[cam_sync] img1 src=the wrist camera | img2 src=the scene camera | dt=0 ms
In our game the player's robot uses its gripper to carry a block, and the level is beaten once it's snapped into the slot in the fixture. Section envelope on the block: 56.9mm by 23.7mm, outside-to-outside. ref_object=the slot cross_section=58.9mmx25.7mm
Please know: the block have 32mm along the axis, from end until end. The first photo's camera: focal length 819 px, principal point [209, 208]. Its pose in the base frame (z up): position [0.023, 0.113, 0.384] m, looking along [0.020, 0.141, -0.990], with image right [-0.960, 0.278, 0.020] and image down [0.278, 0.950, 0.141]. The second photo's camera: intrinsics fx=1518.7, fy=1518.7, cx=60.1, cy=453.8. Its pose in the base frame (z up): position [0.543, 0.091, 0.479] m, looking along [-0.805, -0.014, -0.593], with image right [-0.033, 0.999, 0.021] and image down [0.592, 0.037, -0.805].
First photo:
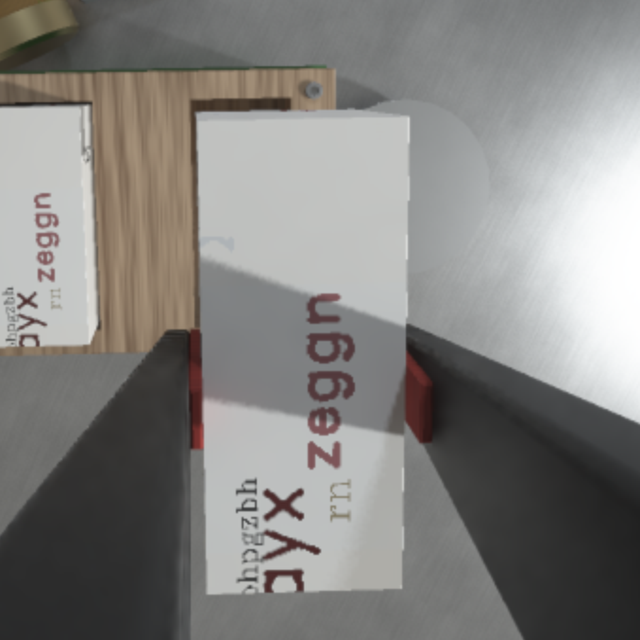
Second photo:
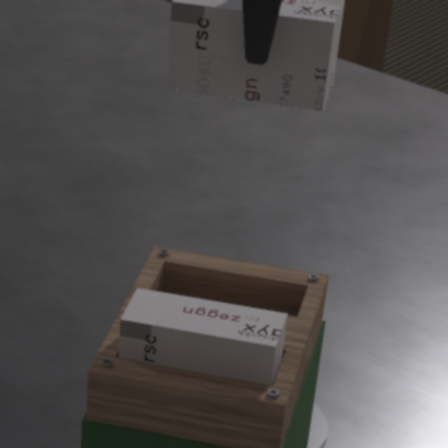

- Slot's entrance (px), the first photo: [242, 214]
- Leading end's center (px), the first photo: [276, 296]
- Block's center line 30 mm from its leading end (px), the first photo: [301, 359]
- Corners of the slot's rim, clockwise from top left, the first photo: [189, 99], [291, 97], [292, 325], [194, 327]
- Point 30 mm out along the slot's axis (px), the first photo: [250, 235]
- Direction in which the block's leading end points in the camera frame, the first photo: [-0.02, -0.14, 0.99]
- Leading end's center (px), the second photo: [249, 87]
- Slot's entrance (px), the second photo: [229, 288]
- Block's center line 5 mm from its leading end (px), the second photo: [251, 74]
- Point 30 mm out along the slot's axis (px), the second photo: [235, 220]
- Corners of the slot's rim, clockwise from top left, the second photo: [164, 261], [308, 285], [297, 317], [148, 291]
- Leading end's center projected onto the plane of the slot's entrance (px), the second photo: [229, 288]
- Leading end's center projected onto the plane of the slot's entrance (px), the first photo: [243, 215]
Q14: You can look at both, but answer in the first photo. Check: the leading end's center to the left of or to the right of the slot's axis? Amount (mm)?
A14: Right, 0.3 mm
